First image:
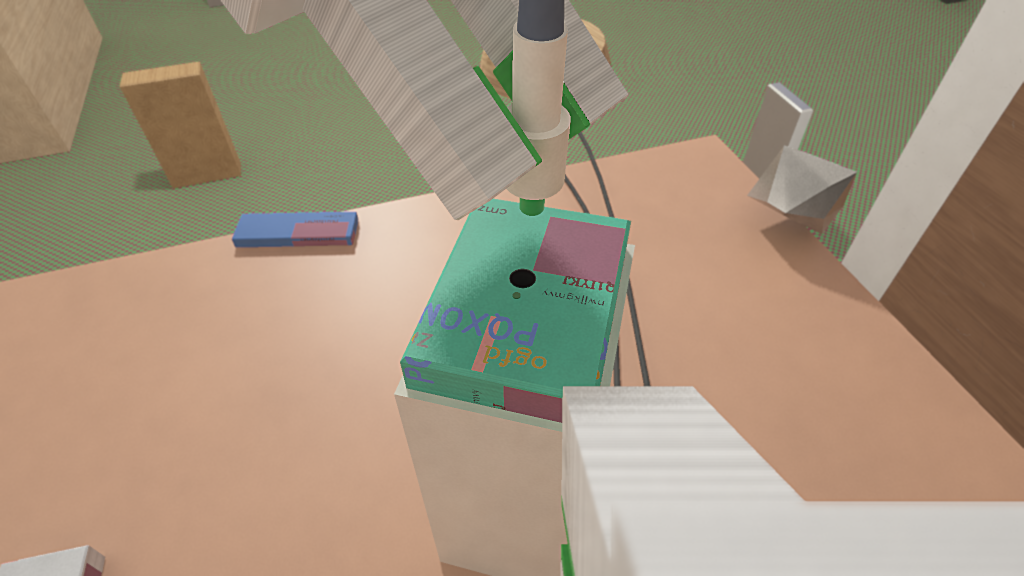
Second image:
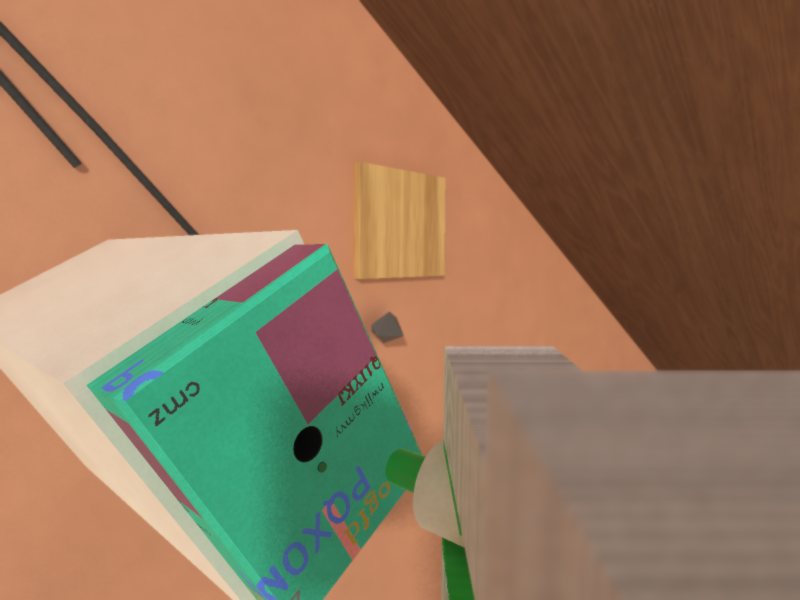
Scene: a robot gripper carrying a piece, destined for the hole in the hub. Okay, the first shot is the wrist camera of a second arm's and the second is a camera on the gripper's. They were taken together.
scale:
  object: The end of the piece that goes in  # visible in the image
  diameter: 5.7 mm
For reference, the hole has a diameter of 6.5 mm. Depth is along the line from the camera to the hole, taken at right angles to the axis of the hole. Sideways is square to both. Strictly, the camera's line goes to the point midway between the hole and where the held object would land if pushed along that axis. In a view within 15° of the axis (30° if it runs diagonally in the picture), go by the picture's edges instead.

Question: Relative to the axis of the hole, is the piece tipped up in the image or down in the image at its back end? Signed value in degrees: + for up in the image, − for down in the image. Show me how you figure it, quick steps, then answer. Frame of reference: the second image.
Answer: Leading end at [396, 465]
10 mm back along its center line: [448, 485]
If it were straight, that would be at [446, 484]
The difference has a component of 0.0 px up in the image
At about 7.12 px/mm, that's 0.0 / 7.12 = 0.0 mm
Its back end leans asin(0.0 / 10) = 0° that way
=> 0

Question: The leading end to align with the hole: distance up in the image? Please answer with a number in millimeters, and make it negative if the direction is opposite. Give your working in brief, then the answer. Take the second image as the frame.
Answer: Leading end at [396, 465], hole at [308, 444]
Gap along the axis ≈ 22.3 mm
Pushed straight in, it lands at [311, 432]
Its miss has a component of 12.0 px up in the image
Scale that way ≈ 5.55 px/mm
Offset = 12.0 / 5.55 = 2.2 mm
=> -2.2

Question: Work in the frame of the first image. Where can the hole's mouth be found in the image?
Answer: [522, 278]

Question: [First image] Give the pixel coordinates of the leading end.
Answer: [531, 207]

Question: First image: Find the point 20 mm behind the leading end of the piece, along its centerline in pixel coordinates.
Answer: [535, 135]

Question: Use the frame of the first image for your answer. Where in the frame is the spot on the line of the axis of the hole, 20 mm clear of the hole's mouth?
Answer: [523, 218]

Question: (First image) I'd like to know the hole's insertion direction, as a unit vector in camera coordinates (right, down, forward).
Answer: [0.01, 0.68, 0.74]

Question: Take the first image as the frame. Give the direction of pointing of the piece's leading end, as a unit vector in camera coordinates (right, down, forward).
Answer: [-0.01, 0.63, 0.78]

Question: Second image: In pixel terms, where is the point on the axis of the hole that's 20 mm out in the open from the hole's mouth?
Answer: [383, 475]

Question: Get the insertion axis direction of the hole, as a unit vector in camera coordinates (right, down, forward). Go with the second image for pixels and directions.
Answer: [-0.74, -0.06, 0.67]

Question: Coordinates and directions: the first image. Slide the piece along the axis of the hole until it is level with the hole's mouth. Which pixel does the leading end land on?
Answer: [530, 275]
